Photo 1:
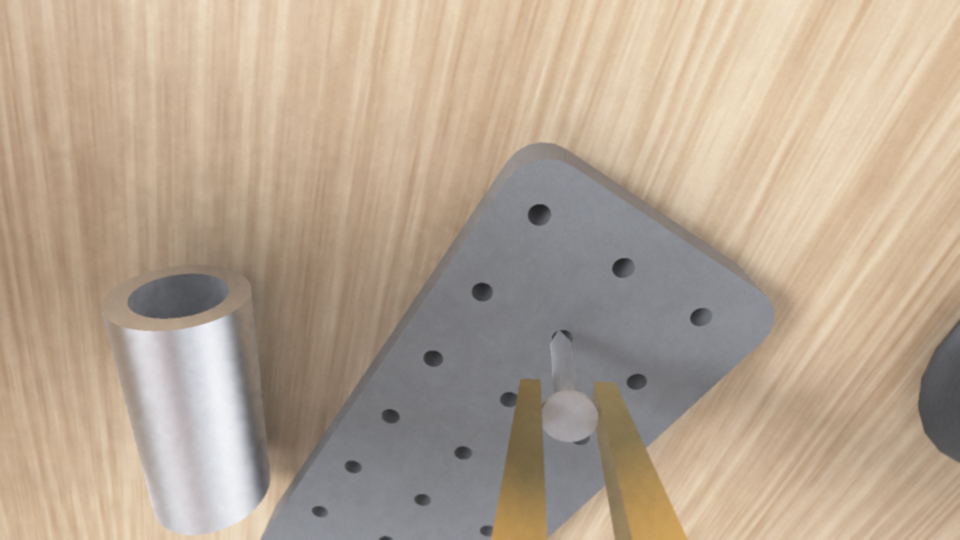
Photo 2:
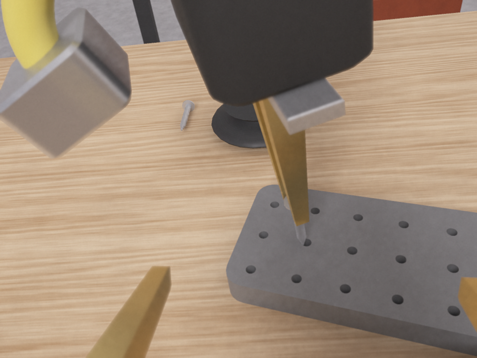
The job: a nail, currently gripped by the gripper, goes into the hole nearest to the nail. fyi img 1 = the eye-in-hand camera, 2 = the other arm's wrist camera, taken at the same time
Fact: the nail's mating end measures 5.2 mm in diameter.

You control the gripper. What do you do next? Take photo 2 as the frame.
Tilt the nail's back end 6° right and 4° to the far side, pivoting on its tip. Shift the nail 2 mm right and 2 mm to the far side. Then slide it straight in.
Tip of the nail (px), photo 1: (559, 331)
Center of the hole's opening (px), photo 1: (562, 338)
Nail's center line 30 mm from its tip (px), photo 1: (566, 395)
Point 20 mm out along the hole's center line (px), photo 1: (569, 387)
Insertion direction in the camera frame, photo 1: [0.05, -0.45, 0.89]
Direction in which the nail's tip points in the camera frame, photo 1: [0.09, -0.34, 0.94]
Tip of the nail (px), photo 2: (303, 244)
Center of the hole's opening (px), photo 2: (306, 242)
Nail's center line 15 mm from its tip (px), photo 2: (300, 228)
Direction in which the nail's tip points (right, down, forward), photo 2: [0.21, 0.69, 0.70]
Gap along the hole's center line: 0 mm
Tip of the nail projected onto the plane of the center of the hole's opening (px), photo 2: (303, 244)
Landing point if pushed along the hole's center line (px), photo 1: (559, 331)
